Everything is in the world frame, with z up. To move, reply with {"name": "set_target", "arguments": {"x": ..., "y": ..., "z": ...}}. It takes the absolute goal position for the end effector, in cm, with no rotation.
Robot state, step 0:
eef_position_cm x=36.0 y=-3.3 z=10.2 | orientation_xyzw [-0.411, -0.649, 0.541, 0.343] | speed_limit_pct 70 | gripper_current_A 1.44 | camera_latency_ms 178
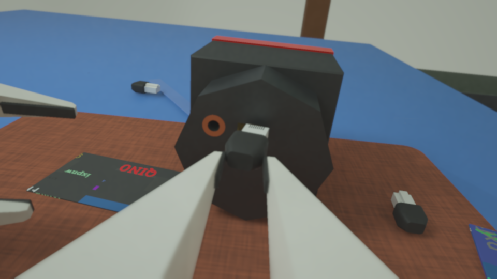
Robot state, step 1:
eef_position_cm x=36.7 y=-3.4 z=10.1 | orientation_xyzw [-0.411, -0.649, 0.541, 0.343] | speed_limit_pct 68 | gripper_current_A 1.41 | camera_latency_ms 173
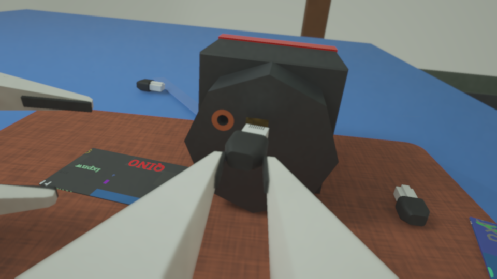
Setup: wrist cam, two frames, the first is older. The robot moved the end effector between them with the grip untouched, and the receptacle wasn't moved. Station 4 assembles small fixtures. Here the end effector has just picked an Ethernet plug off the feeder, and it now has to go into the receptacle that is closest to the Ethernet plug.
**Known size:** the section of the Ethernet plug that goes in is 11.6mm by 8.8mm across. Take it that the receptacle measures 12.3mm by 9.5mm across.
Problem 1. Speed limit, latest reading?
68%
